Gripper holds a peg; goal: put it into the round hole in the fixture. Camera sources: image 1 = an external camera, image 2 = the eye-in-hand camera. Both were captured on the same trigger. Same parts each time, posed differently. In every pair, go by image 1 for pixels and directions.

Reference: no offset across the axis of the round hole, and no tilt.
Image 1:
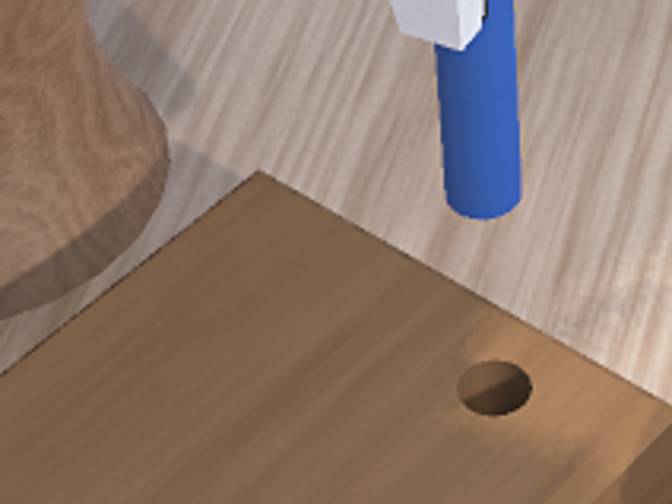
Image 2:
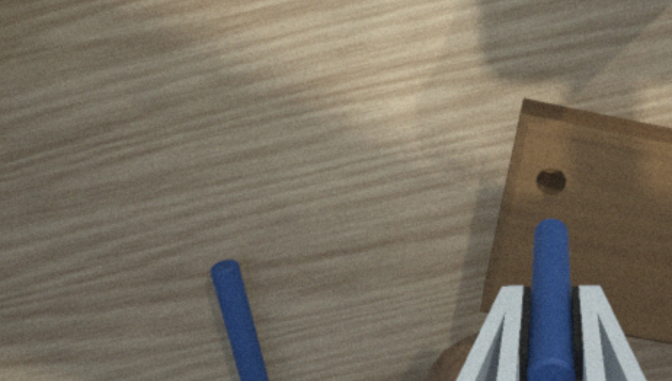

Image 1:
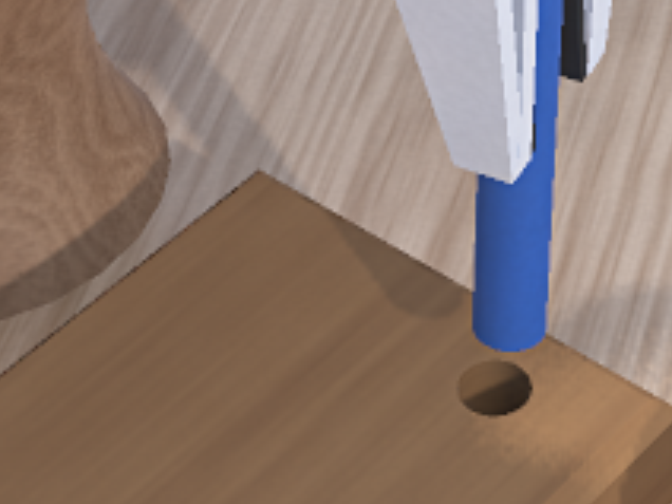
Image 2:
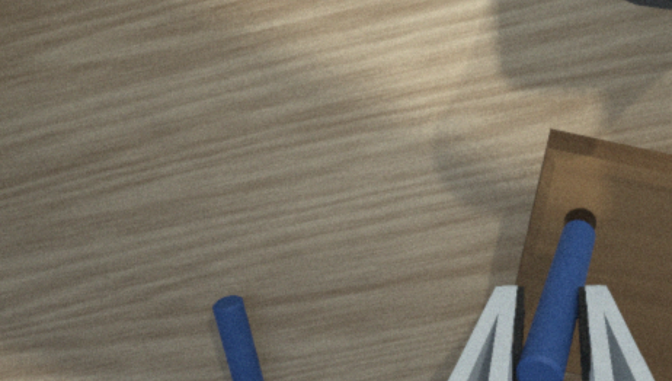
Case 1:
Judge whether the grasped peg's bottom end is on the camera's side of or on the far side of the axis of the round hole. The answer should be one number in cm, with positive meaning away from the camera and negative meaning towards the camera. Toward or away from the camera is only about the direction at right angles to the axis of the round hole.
-0.06
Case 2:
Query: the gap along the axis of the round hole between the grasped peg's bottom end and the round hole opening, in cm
0.72 cm

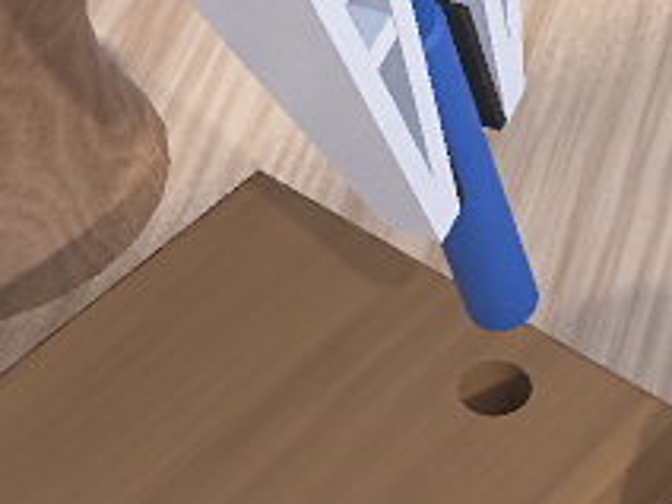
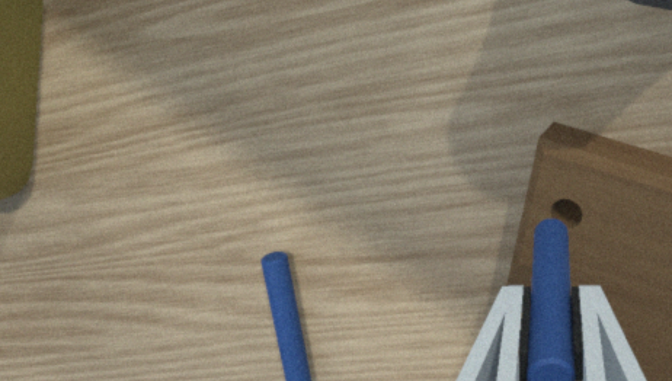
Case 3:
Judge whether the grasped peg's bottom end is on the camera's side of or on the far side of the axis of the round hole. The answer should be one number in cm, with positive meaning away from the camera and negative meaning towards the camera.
-0.05
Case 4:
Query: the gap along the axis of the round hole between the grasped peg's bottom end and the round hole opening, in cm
1.06 cm

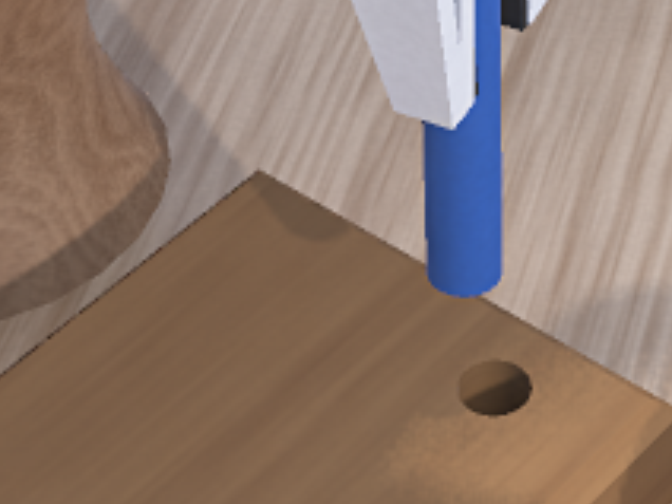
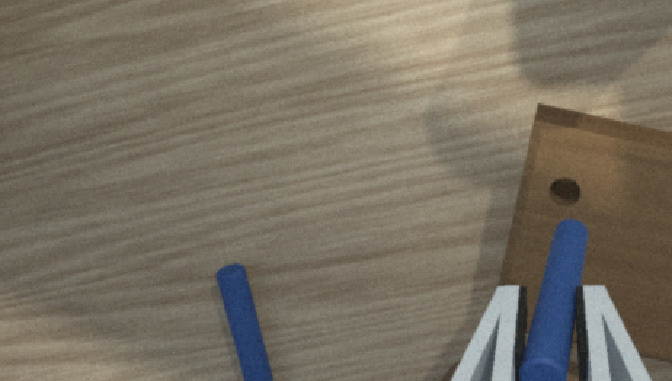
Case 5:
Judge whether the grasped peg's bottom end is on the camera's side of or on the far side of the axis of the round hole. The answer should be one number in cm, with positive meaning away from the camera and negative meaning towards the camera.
-0.08
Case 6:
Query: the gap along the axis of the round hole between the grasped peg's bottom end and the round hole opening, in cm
1.40 cm
